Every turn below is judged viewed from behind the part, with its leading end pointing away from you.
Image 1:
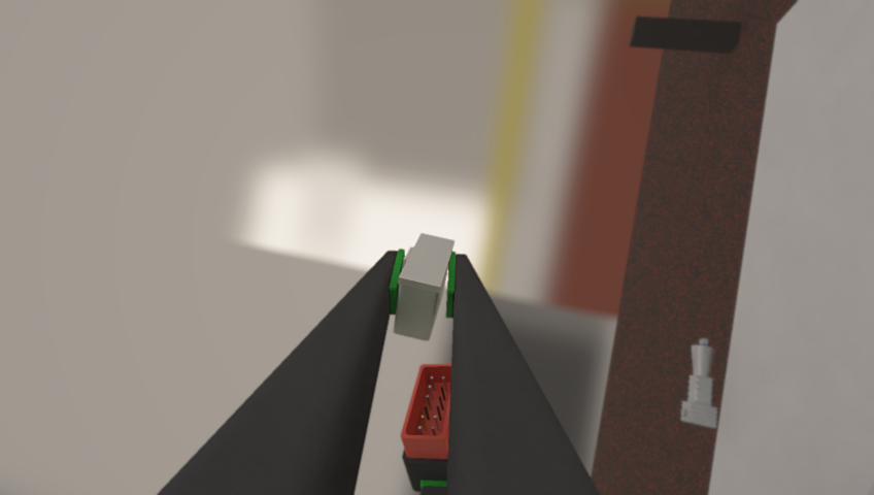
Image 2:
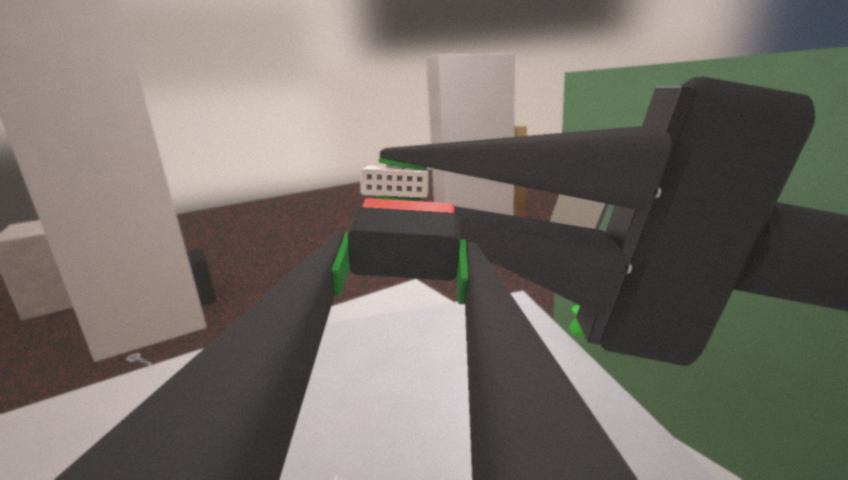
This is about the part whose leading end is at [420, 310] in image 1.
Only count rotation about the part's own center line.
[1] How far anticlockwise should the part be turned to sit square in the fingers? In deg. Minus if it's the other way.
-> 7
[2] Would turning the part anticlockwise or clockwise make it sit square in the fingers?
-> anticlockwise
